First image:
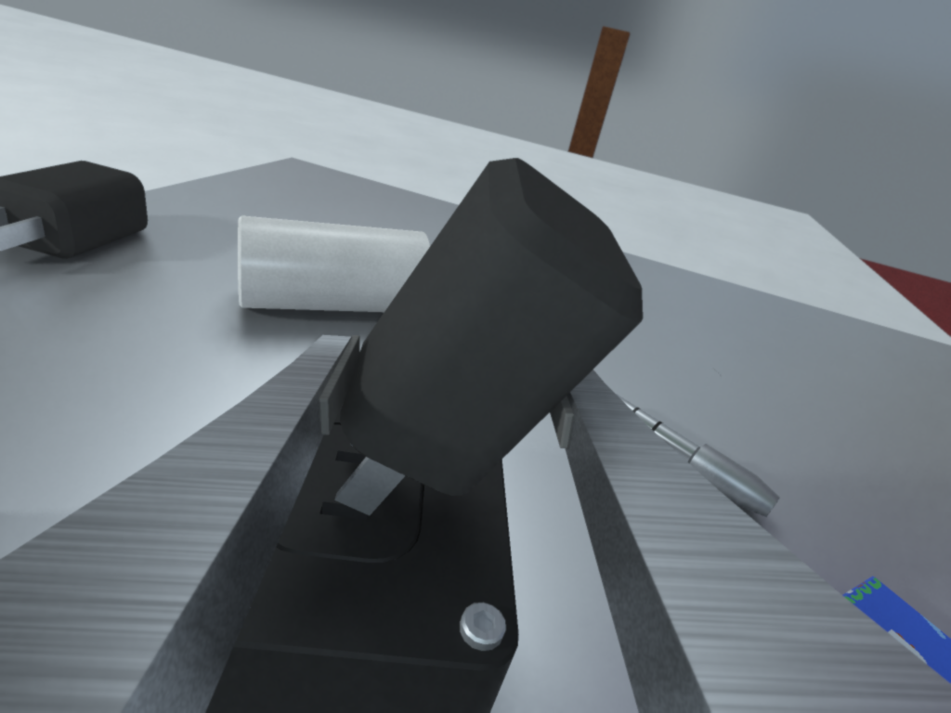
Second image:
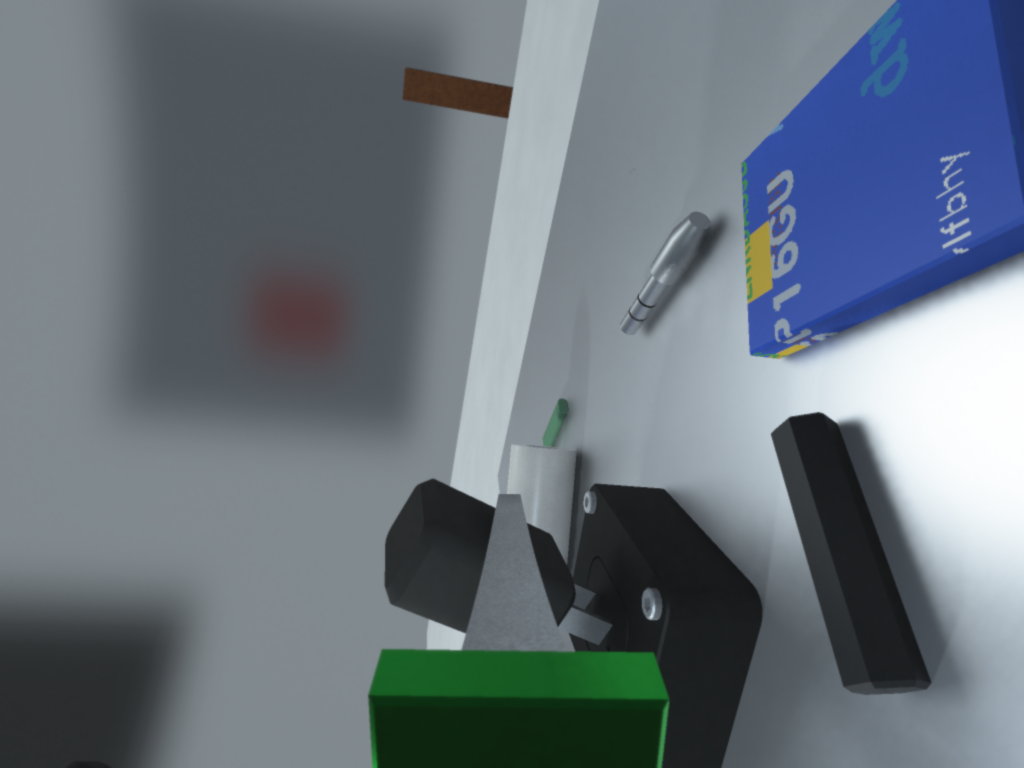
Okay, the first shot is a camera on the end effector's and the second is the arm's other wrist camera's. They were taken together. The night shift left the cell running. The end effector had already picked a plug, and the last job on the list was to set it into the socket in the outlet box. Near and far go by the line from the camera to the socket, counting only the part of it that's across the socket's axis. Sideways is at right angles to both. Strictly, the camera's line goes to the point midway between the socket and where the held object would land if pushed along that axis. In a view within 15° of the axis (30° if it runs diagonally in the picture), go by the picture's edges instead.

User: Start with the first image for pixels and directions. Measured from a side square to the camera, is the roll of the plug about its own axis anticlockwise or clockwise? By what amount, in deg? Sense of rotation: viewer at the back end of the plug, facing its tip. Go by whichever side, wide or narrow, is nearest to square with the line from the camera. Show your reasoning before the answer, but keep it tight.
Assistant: Across its tip, its midline runs from (342,469) to (375,484)
Square to the camera, that would run from (344,465) to (373,488)
So it's rolled about 19° anticlockwise
Final answer: anticlockwise, 19°

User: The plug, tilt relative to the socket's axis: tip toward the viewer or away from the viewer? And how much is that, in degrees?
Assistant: away, 5°
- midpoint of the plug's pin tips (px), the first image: (359,476)
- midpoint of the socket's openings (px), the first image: (351,482)
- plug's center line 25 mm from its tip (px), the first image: (438,380)
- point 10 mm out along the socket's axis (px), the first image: (356,438)
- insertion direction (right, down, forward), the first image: [-0.20, 0.84, 0.51]
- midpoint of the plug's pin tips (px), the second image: (597,616)
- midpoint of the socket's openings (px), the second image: (602,621)
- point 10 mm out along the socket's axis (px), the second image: (564,620)
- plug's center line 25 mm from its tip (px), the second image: (515,581)
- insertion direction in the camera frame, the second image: [0.98, 0.10, 0.17]
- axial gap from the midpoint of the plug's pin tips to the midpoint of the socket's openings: 1.6 mm
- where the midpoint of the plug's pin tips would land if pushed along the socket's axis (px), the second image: (603,617)
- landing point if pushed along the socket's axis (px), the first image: (358,483)
